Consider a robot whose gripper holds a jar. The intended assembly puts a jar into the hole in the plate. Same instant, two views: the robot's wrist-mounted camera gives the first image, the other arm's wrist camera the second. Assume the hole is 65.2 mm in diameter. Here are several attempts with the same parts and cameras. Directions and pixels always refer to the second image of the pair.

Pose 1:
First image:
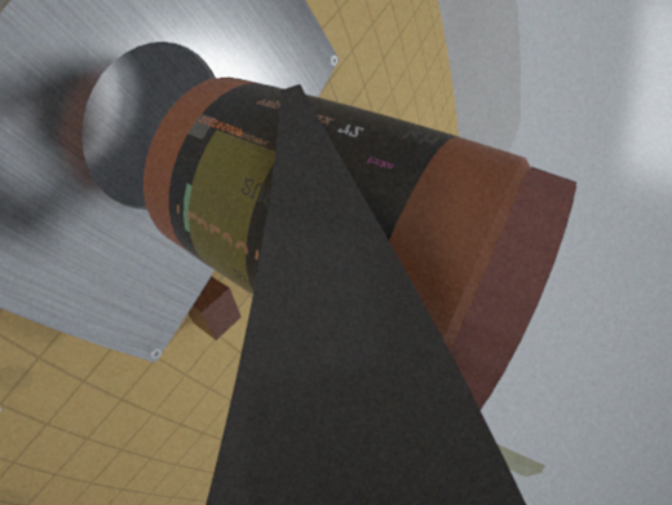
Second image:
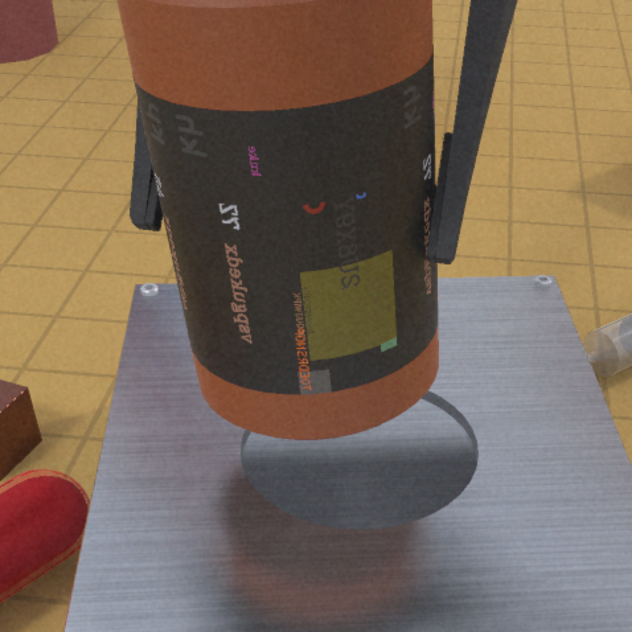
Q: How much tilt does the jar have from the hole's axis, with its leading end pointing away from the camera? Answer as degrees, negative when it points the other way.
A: -1
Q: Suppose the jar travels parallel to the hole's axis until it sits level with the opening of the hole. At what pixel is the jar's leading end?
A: (321, 441)

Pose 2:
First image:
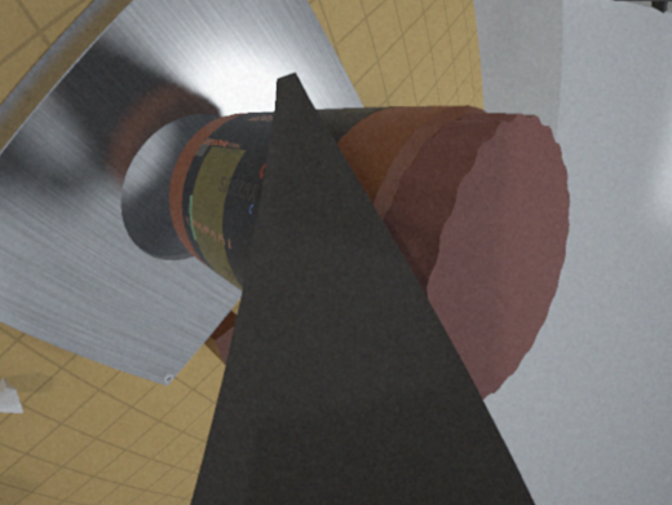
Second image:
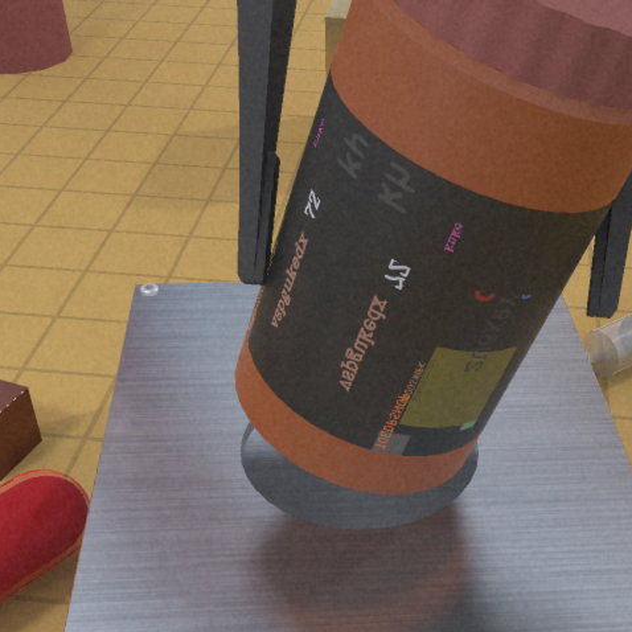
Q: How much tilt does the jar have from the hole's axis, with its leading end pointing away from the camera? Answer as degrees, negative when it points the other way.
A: 3
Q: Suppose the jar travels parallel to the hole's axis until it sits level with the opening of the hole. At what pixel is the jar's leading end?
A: (353, 471)

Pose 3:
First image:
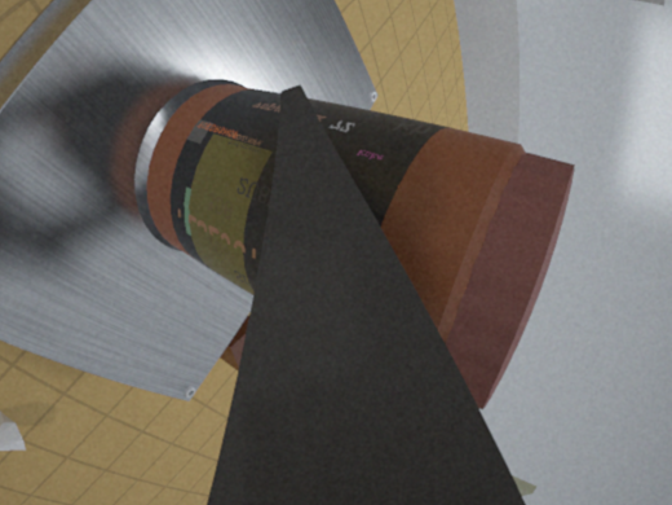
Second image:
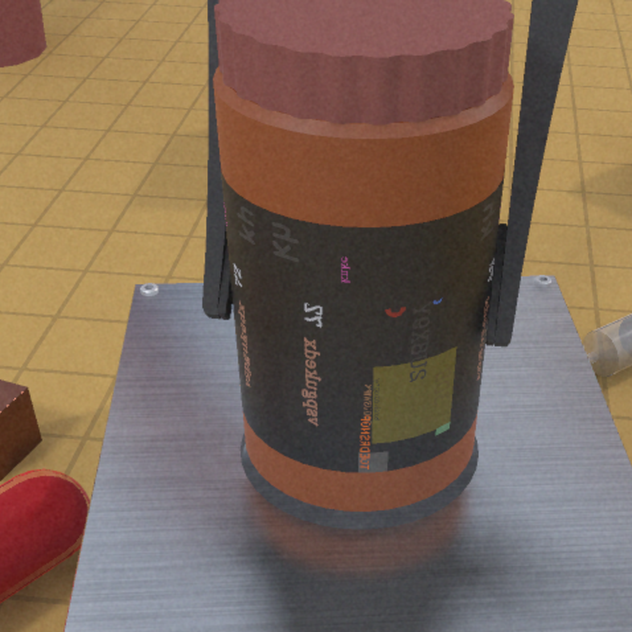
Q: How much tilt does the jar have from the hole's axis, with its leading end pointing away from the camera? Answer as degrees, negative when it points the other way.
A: 0
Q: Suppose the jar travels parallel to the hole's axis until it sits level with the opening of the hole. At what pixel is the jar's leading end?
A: (359, 445)

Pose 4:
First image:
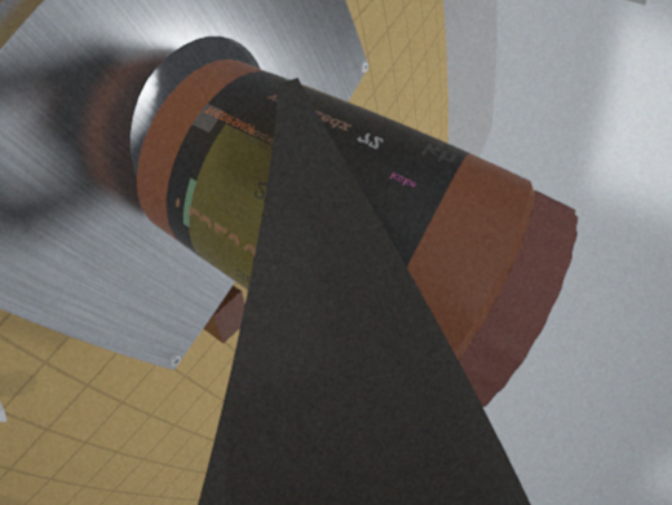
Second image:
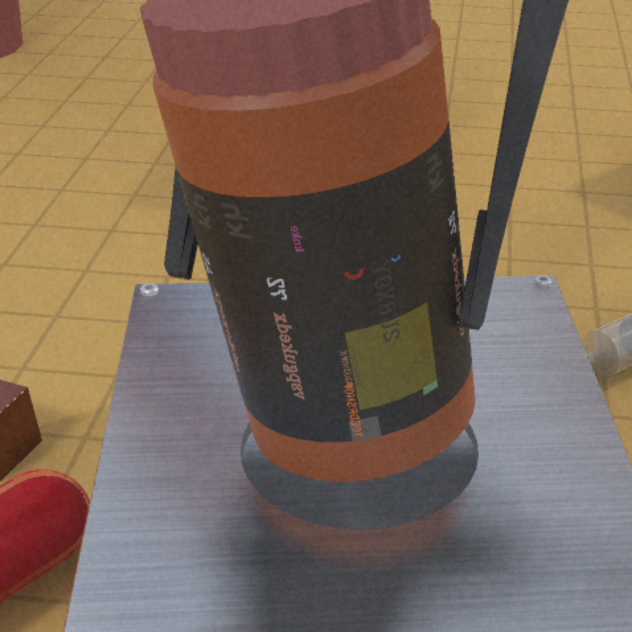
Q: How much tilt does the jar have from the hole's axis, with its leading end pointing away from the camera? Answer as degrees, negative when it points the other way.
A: -1
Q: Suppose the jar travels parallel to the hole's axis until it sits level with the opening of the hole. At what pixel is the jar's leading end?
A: (363, 428)

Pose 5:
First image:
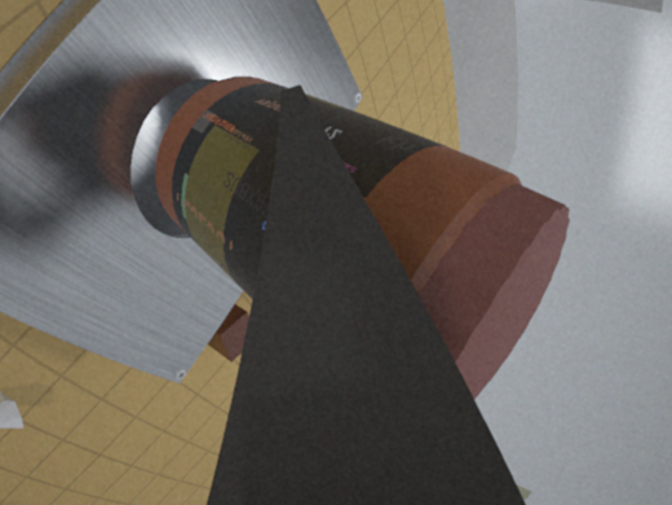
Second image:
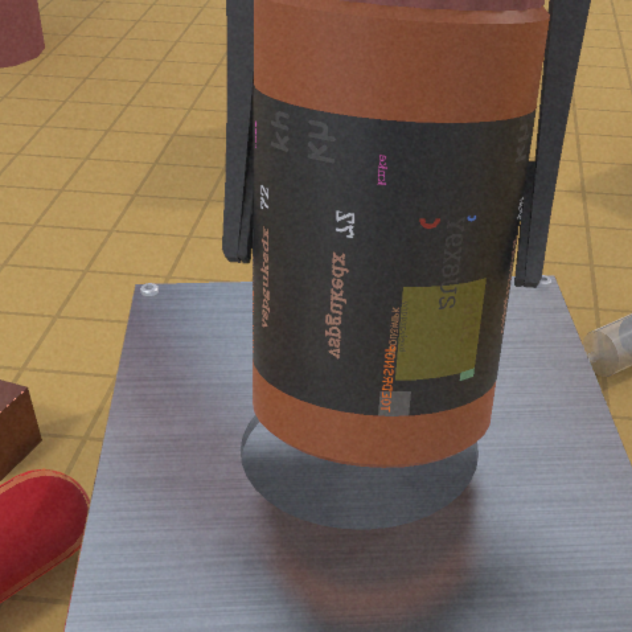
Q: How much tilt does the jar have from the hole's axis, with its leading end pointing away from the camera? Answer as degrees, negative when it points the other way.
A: -11
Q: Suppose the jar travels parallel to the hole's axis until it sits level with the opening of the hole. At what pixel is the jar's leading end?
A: (370, 455)

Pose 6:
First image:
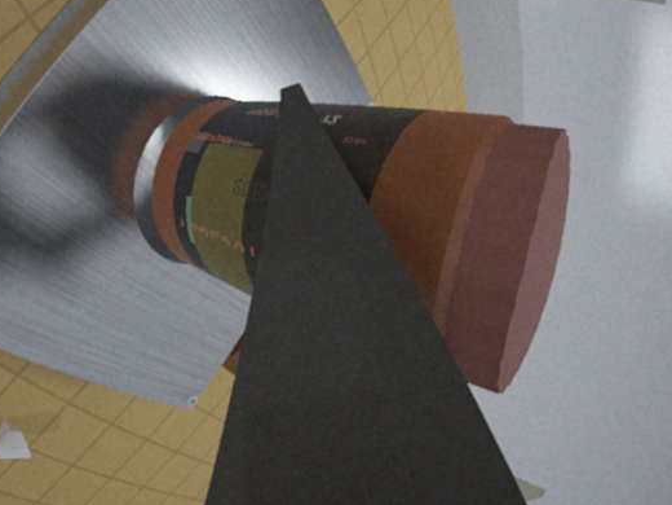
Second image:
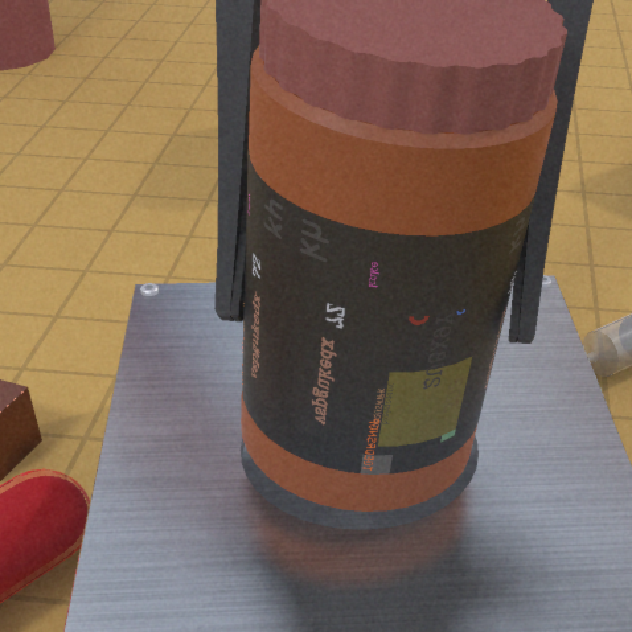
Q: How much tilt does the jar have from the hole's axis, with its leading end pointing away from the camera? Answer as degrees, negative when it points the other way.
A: 2
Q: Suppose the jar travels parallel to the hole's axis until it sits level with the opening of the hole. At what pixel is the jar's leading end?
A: (356, 448)
